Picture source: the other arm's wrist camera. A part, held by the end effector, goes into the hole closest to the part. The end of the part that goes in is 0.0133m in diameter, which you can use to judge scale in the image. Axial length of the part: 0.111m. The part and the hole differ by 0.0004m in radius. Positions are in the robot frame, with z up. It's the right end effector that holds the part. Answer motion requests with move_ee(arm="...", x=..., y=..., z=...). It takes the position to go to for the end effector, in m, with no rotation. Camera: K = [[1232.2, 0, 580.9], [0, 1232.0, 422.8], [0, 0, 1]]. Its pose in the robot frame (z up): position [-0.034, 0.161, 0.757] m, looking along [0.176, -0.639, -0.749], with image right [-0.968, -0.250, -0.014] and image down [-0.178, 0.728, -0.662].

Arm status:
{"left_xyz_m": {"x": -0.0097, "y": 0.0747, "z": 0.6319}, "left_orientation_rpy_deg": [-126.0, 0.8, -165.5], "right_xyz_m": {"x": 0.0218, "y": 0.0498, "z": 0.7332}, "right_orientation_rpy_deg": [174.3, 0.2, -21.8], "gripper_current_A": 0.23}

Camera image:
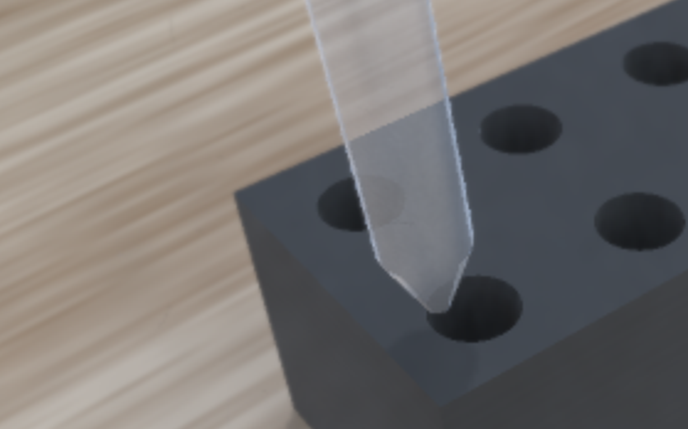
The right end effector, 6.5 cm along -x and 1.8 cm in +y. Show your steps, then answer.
Now at {"x": 0.0218, "y": 0.0498, "z": 0.7332}
Move by {"x": -0.0650, "y": 0.0180, "z": 0.0000}
x: 0.0218 - 0.0650 = -0.0432
y: 0.0498 + 0.0180 = 0.0678
z: 0.7332 + 0.0000 = 0.7332
Final answer: move_ee(arm="right", x=-0.0432, y=0.0678, z=0.7332)
